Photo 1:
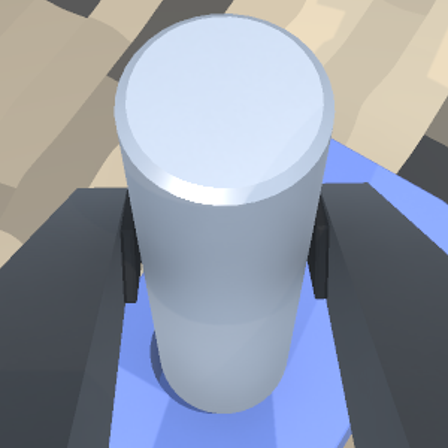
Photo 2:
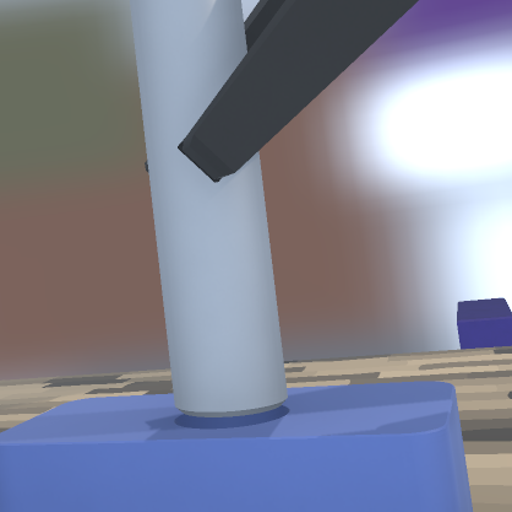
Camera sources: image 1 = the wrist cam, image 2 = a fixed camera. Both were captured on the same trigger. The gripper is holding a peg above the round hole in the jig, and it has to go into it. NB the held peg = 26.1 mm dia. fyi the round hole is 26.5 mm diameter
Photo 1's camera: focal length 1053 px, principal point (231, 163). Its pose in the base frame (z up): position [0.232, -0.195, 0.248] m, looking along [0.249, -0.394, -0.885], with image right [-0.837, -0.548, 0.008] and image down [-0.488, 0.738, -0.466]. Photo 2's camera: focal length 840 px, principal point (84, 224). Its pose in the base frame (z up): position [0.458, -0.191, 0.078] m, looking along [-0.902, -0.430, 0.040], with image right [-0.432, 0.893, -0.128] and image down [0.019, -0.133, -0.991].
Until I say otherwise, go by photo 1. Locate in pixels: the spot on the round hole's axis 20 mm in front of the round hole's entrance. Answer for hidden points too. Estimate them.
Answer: (213, 317)
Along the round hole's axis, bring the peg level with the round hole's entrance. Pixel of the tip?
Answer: (223, 353)
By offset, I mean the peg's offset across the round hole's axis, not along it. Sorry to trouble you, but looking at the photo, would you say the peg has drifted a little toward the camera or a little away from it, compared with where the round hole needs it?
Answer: toward
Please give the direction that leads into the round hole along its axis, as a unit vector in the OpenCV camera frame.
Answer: [-0.01, 0.47, 0.88]
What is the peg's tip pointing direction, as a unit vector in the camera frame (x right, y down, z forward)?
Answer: [-0.01, 0.45, 0.89]
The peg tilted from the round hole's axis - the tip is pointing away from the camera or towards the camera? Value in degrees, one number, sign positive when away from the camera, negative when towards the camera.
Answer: +1
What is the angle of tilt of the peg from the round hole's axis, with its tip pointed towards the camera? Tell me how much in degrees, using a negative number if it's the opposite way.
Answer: -1
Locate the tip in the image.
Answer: (223, 351)
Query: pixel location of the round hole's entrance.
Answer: (214, 349)
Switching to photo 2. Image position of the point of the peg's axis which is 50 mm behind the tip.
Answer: (207, 193)
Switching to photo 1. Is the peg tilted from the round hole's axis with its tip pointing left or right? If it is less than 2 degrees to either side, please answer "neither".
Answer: neither
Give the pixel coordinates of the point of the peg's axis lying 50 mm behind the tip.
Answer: (224, 262)
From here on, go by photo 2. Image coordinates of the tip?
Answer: (231, 406)
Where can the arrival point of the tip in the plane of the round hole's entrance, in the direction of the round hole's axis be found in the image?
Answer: (232, 413)
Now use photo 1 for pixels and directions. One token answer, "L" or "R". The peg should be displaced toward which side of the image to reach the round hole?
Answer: L
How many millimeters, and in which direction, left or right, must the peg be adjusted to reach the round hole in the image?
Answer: 2.0 mm, left
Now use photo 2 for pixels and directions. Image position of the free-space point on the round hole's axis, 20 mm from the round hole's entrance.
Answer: (219, 328)
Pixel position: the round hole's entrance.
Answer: (231, 415)
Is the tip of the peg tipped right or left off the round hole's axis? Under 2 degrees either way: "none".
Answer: none
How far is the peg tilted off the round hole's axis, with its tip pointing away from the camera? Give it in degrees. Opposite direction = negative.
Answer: 0
